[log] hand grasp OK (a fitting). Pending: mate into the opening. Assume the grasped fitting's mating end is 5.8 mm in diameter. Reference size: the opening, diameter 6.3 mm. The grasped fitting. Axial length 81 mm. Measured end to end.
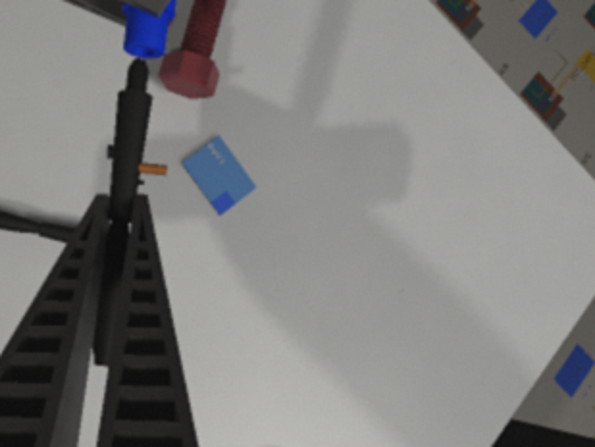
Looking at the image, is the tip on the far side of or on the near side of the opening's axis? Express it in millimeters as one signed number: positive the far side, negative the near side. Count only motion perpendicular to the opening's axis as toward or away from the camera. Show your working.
Tip at x=139, y=60, opening at x=143, y=51
Gap along the axis ≈ 4.3 mm
Pushed straight in, it lands at x=141, y=45
Its miss has a component of 6.0 px to the near side
Scale that way ≈ 1.23 px/mm
Offset = 6.0 / 1.23 = 4.9 mm
Answer: -4.9
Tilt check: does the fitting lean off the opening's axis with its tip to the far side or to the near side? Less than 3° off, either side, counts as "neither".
far side
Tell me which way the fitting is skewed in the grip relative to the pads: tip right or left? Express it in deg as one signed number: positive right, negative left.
5
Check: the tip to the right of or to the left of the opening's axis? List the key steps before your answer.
Tip at x=139, y=60, opening at x=143, y=51
Gap along the axis ≈ 4.3 mm
Pushed straight in, it lands at x=141, y=45
Its miss has a component of 3.1 px left
Scale that way ≈ 3.61 px/mm
Offset = 3.1 / 3.61 = 0.9 mm
Answer: left
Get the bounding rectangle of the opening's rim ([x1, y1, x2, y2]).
[132, 47, 154, 55]
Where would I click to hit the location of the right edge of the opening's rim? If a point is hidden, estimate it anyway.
x=154, y=53
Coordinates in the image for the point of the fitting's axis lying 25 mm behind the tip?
x=128, y=148
